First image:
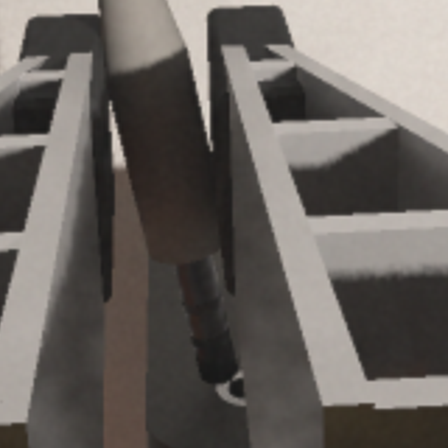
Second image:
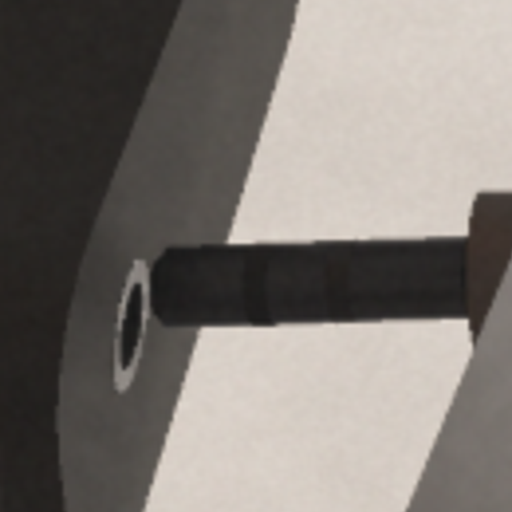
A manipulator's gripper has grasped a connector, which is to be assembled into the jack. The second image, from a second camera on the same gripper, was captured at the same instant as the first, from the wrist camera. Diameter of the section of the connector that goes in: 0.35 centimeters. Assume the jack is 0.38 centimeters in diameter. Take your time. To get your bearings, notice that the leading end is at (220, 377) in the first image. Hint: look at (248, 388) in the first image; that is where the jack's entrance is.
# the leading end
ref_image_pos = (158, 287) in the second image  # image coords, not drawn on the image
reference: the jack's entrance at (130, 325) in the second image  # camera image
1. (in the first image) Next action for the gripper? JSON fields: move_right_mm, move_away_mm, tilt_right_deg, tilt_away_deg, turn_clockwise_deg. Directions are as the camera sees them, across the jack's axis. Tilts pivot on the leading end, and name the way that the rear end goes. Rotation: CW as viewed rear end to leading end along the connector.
{"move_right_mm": 2.5, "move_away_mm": 0.1, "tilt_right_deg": 10, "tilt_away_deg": 0, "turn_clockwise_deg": 0}
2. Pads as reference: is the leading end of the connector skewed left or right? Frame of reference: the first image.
Right
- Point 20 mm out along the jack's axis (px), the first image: (243, 189)
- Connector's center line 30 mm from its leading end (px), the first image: (148, 73)
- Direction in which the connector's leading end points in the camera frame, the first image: [0.20, 0.90, 0.39]
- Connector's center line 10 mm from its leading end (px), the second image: (388, 279)
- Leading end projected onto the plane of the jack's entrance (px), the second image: (127, 285)
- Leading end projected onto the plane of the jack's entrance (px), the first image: (220, 389)
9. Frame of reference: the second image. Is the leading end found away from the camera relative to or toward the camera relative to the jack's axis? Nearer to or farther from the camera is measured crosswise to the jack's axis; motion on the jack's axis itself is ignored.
Toward
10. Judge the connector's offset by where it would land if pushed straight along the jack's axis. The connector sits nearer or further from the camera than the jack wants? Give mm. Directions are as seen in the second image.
Nearer, 2 mm.
